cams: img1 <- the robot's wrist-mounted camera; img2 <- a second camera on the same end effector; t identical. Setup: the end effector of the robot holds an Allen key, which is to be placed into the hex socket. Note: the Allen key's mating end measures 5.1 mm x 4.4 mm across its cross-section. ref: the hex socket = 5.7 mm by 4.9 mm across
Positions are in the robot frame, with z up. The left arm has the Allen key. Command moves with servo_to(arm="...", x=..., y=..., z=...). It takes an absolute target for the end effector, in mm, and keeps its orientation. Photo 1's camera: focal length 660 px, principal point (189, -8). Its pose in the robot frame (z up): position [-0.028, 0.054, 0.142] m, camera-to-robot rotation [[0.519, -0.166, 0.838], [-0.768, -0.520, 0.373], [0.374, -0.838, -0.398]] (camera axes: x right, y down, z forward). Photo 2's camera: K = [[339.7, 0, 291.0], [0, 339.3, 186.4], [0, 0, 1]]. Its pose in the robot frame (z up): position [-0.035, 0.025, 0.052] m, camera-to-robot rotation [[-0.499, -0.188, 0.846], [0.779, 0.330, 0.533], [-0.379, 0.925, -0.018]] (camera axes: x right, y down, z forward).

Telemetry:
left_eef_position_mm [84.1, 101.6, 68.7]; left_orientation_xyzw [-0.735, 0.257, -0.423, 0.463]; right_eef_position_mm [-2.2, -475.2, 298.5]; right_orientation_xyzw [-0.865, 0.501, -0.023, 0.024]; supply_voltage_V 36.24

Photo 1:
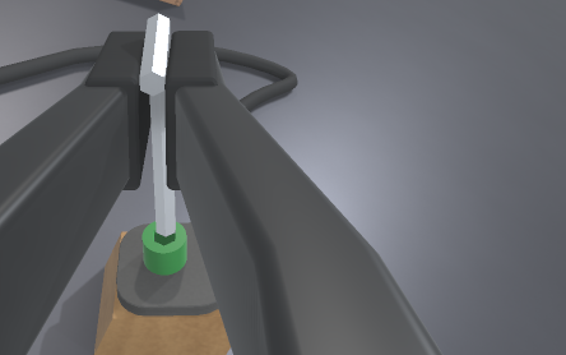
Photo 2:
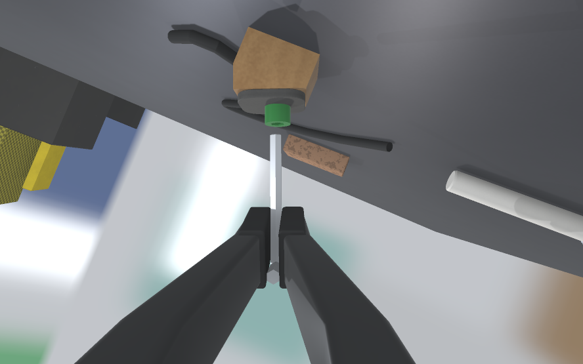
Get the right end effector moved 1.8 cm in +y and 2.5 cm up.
servo_to(arm="right", x=-2.2, y=-457.2, z=323.5)
